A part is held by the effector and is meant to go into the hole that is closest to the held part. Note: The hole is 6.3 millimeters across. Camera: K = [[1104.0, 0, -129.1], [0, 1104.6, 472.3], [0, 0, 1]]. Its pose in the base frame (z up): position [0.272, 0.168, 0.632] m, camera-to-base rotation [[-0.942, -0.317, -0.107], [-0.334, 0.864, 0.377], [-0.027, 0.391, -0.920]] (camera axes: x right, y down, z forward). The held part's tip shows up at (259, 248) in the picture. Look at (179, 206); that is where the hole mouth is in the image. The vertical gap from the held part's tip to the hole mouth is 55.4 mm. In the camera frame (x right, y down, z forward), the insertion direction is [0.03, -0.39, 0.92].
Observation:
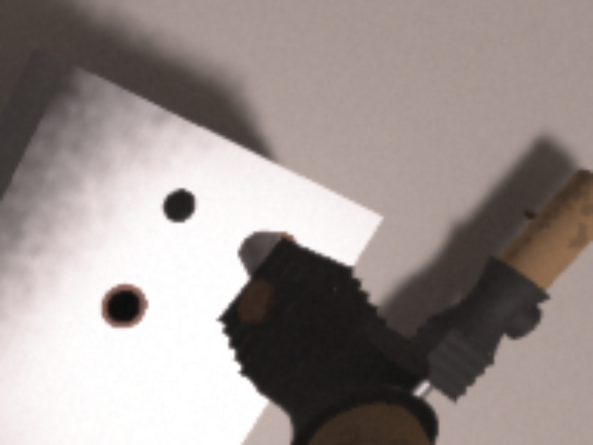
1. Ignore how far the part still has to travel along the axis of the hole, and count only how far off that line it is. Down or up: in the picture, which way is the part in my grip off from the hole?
up
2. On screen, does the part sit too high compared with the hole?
Yes
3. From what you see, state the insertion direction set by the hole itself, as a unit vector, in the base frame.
[0.00, 0.00, -1.00]
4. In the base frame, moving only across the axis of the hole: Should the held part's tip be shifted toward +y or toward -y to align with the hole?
+y
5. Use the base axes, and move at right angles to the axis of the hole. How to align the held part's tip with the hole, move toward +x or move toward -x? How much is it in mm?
3.0 mm -x
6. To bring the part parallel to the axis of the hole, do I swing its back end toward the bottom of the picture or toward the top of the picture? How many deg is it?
20 degrees up
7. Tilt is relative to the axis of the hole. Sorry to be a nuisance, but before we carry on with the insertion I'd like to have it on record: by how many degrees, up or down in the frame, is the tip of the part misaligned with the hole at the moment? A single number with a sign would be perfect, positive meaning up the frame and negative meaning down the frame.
+20°
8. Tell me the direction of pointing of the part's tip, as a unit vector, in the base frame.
[0.16, -0.31, -0.94]
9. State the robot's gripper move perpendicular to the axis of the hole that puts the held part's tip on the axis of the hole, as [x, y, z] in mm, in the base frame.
[-3.0, 2.6, 0.0]
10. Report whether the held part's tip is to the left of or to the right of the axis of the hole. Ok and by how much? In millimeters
2.0 mm left
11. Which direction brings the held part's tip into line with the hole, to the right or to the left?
Right
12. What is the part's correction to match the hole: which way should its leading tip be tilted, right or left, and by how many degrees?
Right, 3 degrees
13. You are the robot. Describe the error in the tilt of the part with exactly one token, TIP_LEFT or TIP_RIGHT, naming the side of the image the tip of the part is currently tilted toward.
TIP_LEFT
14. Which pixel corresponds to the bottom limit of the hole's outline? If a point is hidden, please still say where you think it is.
(177, 223)
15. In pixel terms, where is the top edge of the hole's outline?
(181, 188)
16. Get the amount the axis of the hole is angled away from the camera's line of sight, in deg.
17
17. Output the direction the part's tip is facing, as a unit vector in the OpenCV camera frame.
[-0.02, -0.68, 0.73]
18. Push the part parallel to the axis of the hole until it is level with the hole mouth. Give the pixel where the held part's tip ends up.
(170, 187)
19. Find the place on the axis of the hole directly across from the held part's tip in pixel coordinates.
(270, 272)
